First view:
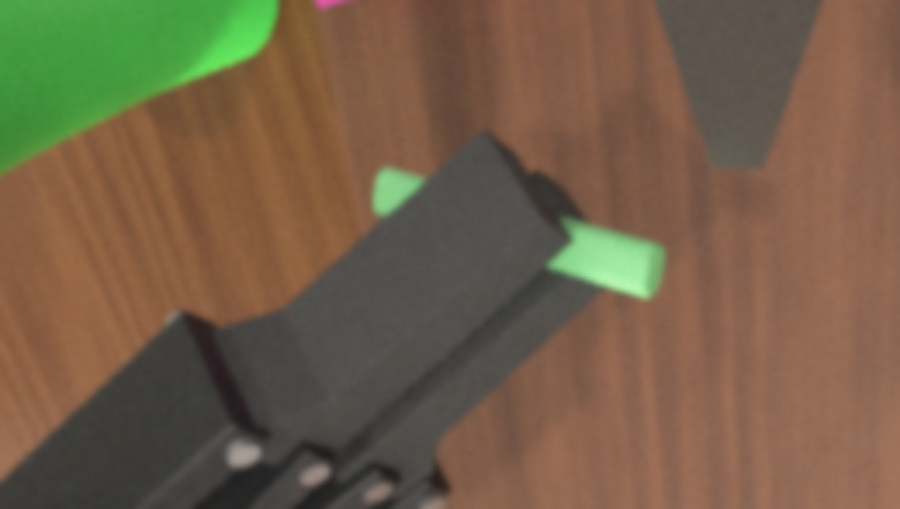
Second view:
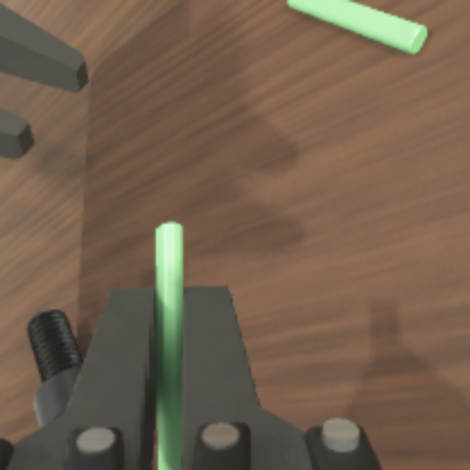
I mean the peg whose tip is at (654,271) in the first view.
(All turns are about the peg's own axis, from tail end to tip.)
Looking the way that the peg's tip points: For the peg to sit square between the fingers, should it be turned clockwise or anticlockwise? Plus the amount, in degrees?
Anticlockwise, 18 degrees
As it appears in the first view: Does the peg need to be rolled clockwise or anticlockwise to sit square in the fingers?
Clockwise
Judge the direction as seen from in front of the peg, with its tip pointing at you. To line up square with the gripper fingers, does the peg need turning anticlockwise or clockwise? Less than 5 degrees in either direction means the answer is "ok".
Clockwise
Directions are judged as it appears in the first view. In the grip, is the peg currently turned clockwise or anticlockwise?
Anticlockwise
